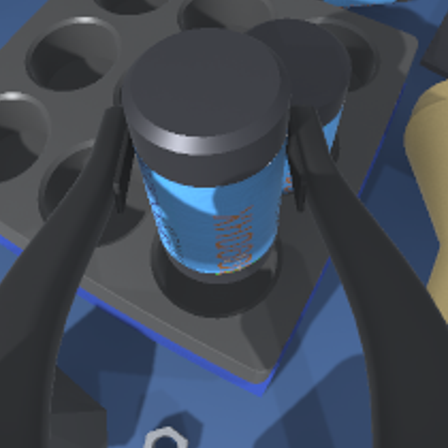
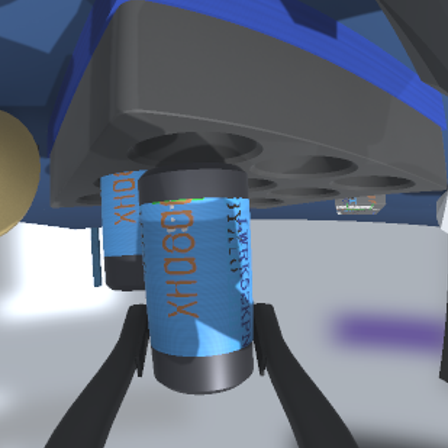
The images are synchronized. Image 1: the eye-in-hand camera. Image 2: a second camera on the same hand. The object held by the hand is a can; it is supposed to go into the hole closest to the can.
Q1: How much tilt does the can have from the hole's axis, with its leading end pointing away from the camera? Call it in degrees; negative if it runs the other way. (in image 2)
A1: -4.3
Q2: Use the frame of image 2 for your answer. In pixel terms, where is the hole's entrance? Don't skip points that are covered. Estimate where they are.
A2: (194, 152)
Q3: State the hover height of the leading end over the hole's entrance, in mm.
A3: 4.0 mm
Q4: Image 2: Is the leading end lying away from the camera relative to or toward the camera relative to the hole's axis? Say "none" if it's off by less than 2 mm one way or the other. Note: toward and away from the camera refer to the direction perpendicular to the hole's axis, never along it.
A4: Away
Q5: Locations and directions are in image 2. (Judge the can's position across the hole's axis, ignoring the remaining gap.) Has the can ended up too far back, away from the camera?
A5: Yes
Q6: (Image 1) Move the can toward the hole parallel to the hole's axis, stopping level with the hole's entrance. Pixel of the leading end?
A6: (219, 239)
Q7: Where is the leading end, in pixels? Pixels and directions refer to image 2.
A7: (192, 170)
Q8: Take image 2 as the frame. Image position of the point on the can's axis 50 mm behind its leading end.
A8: (202, 343)
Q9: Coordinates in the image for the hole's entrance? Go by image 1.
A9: (216, 253)
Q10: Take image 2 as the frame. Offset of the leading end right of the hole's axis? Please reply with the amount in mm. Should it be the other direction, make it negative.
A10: -0.9
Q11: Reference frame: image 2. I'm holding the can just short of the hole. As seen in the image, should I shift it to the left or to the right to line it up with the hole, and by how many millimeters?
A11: To the right, 0.9 mm
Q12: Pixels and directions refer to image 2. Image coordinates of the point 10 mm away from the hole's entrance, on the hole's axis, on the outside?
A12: (196, 188)
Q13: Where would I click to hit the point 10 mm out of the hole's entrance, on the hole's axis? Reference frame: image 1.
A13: (215, 240)
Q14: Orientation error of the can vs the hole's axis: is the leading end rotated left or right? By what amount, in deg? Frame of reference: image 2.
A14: Left, 1.0 degrees
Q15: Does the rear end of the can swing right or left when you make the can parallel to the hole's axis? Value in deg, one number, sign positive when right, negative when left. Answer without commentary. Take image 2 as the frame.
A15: -1.0
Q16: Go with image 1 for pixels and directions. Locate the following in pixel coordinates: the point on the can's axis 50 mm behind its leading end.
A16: (208, 114)
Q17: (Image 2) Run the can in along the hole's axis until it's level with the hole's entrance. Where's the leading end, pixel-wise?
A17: (191, 156)
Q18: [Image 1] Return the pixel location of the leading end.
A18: (219, 234)
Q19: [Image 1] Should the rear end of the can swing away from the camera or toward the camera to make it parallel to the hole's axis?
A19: Toward
